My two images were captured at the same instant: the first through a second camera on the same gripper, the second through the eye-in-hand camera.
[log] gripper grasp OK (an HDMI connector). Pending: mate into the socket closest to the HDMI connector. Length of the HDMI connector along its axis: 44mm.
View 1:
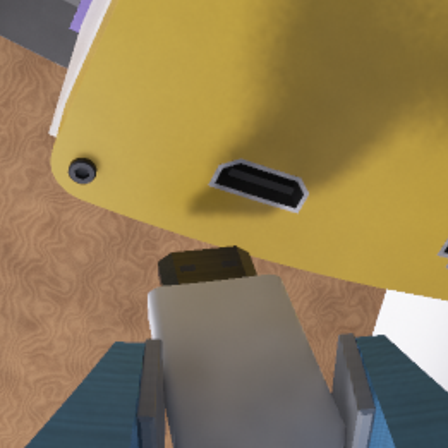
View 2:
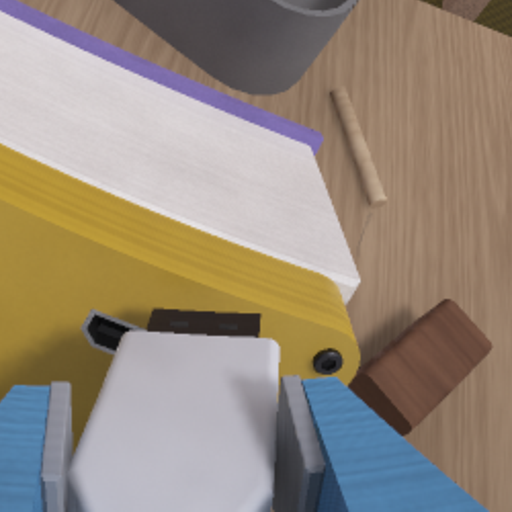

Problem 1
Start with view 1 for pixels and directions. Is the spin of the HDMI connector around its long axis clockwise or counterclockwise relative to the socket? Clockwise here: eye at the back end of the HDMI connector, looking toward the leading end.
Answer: counterclockwise
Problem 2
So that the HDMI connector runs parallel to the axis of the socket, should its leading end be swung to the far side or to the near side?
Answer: far side
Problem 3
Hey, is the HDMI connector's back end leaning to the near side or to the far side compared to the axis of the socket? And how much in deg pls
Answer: far side, 6°
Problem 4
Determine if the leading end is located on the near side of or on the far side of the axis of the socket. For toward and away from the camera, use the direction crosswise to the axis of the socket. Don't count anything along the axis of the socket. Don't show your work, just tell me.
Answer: far side
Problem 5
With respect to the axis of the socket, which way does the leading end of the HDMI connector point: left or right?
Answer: left
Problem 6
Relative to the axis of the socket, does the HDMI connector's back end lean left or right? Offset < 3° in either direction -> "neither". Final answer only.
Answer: right
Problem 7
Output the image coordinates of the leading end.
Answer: (203,258)
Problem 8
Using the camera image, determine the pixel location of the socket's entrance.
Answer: (262,184)
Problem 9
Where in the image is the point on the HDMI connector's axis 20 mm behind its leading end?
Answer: (230,351)
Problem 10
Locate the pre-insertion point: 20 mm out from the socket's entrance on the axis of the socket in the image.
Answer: (283,257)
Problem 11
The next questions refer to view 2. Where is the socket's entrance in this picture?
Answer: (134,343)
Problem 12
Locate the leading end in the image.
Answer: (206,324)
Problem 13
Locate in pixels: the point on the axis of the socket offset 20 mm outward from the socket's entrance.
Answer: (124,429)
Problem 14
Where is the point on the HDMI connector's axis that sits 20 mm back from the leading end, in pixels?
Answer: (189,406)
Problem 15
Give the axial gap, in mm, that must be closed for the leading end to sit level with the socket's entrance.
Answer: 8 mm
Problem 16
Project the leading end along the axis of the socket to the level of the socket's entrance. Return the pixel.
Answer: (205,296)
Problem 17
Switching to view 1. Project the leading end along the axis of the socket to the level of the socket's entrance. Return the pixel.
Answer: (200,231)
